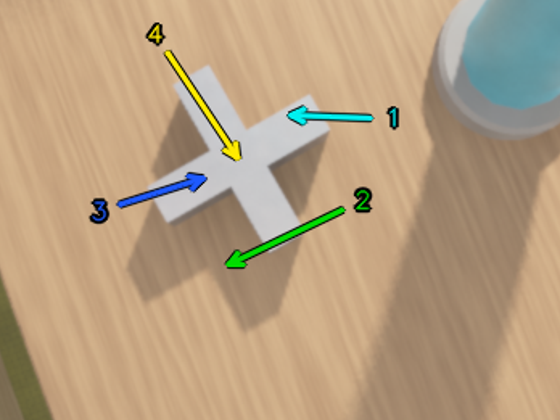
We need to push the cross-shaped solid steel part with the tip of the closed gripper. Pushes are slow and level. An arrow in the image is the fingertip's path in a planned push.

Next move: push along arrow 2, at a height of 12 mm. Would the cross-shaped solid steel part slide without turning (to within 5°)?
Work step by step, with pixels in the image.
The push goes from (342, 209) to (229, 264).
In the image, it goes mostly left.
The center of mass is at (239, 162).
The push's line passes below the center of mass.
Pushing left, below the center of mass, turns it clockwise.
Answer: No.
